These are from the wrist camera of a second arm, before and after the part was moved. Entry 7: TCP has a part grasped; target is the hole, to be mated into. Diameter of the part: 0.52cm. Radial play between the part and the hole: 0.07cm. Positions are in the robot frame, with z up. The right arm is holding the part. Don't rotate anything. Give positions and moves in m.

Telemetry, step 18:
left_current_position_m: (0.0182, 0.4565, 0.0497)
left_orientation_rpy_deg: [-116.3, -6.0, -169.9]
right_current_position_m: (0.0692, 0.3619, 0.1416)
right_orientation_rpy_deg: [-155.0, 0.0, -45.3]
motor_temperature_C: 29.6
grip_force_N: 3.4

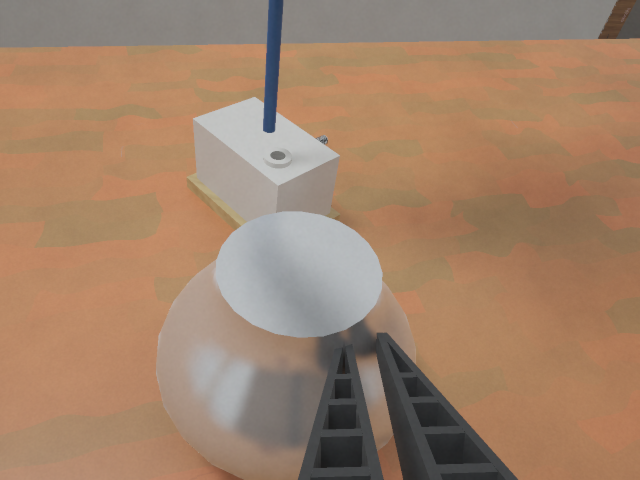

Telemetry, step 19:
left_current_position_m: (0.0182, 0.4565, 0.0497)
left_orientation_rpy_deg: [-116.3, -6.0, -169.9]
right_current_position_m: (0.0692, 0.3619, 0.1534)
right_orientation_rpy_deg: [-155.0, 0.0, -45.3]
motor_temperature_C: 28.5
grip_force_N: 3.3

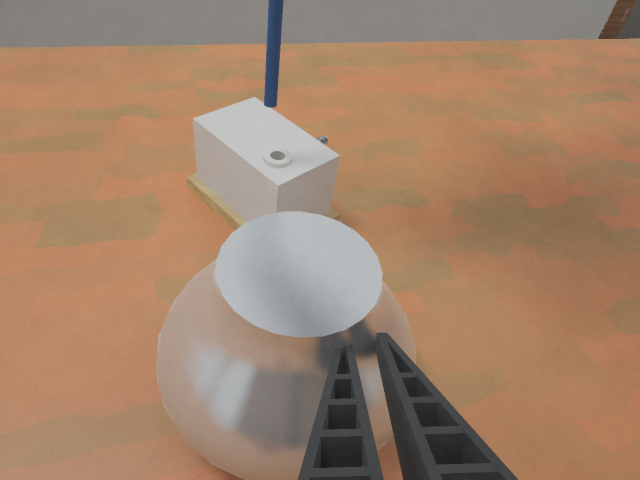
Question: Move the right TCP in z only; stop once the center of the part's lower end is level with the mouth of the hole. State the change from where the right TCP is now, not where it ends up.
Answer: (0.0000, 0.0000, -0.0237)
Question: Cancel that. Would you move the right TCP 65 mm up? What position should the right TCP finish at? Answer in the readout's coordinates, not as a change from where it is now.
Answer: (0.0692, 0.3619, 0.2184)
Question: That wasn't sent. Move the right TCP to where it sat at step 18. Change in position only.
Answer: (0.0000, 0.0000, -0.0118)
